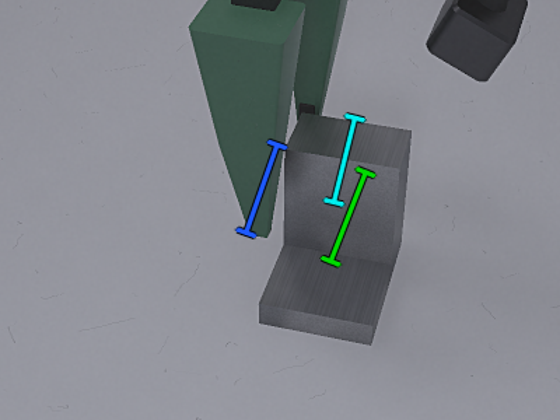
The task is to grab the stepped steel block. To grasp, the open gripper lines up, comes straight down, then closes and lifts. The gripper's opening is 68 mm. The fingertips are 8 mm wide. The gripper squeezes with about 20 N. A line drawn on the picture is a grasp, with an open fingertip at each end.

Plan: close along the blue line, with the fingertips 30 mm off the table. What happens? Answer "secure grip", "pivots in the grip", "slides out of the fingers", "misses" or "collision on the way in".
misses
